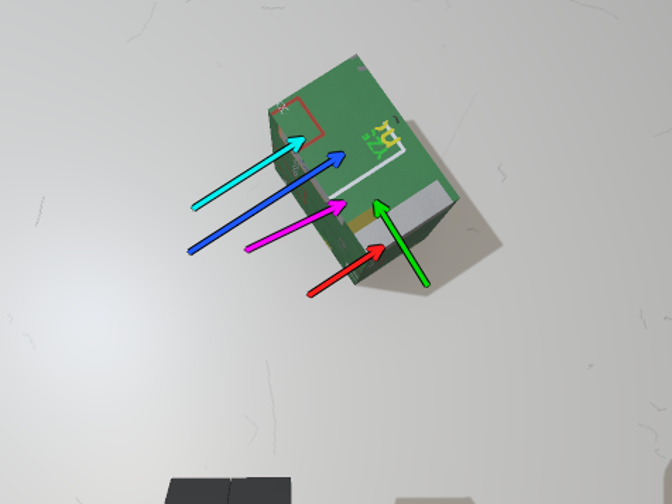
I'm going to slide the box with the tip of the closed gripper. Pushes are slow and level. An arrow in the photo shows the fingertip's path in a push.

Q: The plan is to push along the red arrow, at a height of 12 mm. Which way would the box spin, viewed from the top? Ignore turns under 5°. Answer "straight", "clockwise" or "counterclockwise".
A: counterclockwise
